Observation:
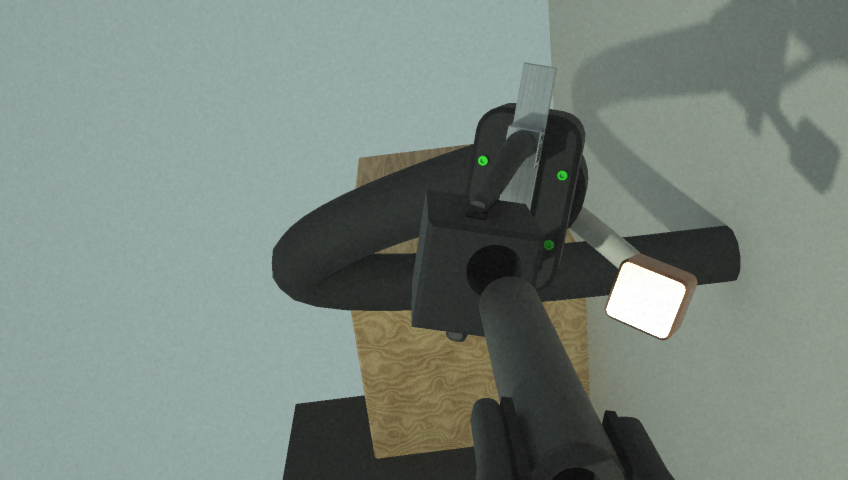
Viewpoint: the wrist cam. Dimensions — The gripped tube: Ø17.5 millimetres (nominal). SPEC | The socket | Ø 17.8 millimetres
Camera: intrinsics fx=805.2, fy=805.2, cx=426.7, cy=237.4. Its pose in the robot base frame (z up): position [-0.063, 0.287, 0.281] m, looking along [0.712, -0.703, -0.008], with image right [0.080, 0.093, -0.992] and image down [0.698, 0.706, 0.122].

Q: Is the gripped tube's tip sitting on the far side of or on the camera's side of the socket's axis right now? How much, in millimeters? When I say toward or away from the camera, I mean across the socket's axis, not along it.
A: Far side, 4 mm
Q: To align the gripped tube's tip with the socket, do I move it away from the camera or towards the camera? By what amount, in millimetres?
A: Towards, 4 mm
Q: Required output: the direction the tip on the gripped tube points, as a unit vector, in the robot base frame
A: [0.55, -0.84, -0.03]
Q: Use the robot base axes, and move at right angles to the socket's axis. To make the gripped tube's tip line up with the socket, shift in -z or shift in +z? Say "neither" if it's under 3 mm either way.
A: neither
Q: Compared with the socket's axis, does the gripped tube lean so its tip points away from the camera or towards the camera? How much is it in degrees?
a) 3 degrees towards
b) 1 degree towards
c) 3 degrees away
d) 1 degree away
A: c
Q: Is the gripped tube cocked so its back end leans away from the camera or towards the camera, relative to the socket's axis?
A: Towards
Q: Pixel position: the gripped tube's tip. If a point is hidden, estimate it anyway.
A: [509, 305]
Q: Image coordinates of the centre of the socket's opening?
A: [494, 272]
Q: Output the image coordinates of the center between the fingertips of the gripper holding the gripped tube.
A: [555, 419]
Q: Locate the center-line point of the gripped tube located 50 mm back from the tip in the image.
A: [532, 370]
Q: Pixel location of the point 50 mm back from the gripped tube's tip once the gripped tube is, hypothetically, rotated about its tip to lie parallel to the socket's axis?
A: [534, 379]
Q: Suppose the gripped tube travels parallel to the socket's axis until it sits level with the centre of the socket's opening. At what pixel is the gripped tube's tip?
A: [502, 284]
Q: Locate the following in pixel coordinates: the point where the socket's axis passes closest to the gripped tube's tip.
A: [501, 292]
